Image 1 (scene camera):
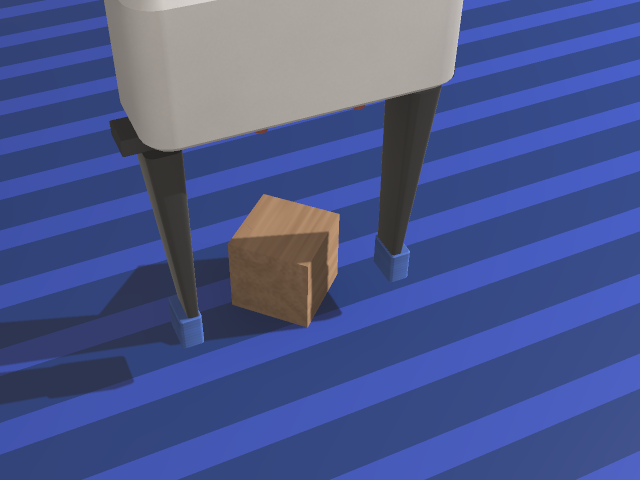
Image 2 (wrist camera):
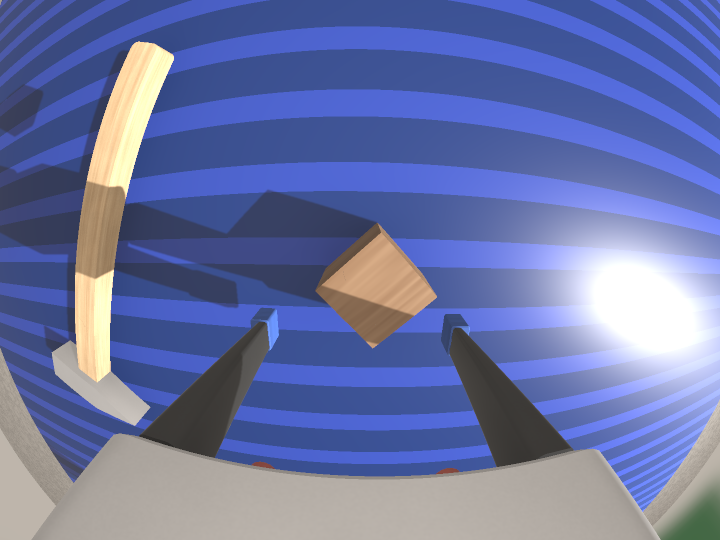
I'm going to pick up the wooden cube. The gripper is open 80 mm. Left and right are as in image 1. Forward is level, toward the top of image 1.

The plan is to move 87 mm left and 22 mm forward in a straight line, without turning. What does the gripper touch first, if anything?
The wooden cube
